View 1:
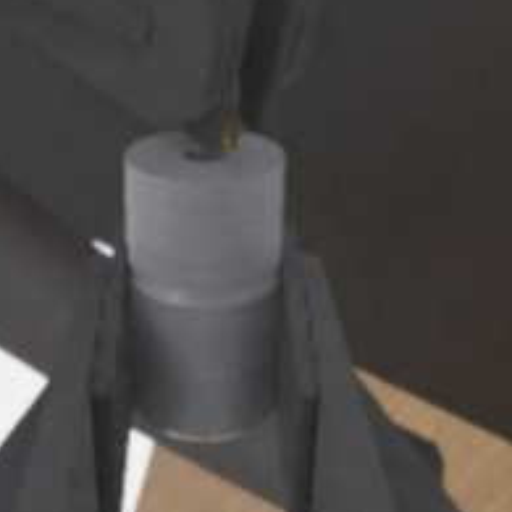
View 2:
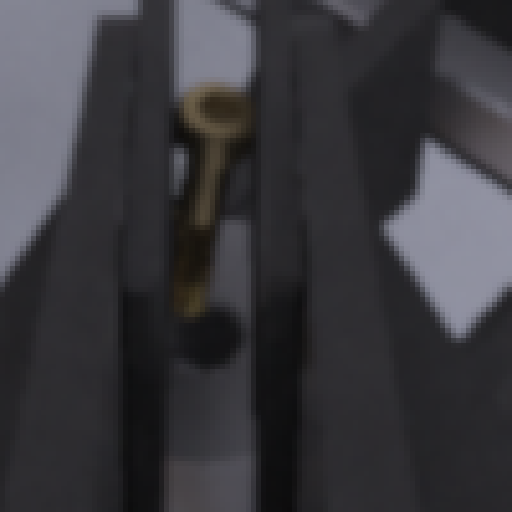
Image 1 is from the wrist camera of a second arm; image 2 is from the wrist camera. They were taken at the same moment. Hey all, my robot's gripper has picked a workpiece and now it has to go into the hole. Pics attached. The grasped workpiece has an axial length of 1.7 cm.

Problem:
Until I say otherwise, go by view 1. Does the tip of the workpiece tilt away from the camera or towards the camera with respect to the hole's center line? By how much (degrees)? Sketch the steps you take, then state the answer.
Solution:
If it were straight, the workpiece would be seen about 71° from end-on
It's seen about 56° from end-on
Its tail end leans 71 - 56 = 15° towards the camera, so its tip points away from the camera
So: Away, 15°
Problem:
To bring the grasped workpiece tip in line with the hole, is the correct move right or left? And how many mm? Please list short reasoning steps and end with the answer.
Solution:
Tip at (226, 145), hole at (204, 153)
Gap along the axis ≈ 1.1 mm
Pushed straight in, it lands at (226, 155)
Its miss has a component of 21.8 px right
Scale that way ≈ 9.75 px/mm
Offset = 21.8 / 9.75 = 2.2 mm
So: Left, 2.2 mm
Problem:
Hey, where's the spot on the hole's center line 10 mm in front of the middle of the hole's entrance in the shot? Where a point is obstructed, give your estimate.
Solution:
(204, 58)
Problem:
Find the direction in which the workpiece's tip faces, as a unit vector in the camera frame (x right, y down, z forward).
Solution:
[0.05, 0.81, 0.58]
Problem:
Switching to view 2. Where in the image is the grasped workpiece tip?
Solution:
(183, 299)
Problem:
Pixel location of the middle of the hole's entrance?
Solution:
(206, 334)
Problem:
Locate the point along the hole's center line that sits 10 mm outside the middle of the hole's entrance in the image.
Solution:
(191, 253)
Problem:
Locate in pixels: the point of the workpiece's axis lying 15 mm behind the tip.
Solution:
(213, 137)
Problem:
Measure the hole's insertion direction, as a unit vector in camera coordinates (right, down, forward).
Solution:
[0.11, 0.66, 0.74]
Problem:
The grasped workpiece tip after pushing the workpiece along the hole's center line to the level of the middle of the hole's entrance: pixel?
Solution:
(184, 307)
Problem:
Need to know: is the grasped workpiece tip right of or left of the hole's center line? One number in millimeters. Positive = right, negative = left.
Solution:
-1.0
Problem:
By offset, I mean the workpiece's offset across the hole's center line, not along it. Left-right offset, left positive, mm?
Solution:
1.0 mm
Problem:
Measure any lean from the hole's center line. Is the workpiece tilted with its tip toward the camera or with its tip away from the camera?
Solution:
It's tilted 7° with its tip toward the camera.
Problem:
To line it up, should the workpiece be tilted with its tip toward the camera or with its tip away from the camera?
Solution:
Tilt it 7° with its tip away from the camera.
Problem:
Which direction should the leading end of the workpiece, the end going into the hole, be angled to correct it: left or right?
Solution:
right
